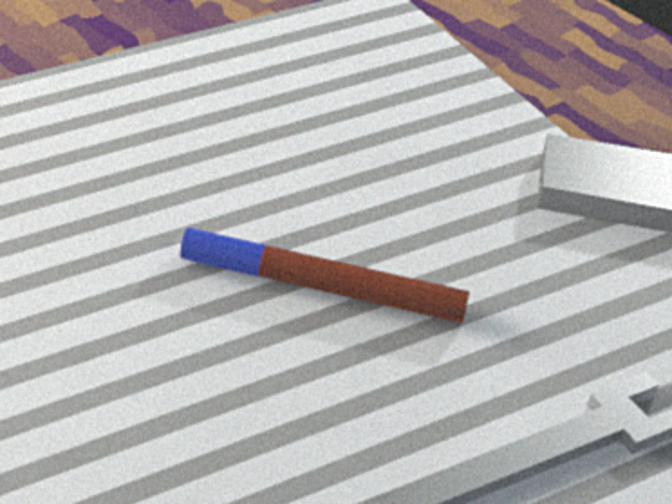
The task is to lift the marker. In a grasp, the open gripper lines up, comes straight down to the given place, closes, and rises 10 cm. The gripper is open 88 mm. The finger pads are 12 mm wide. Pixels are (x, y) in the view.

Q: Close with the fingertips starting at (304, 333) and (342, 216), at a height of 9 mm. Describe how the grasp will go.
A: It's held firmly, and lifts cleanly.
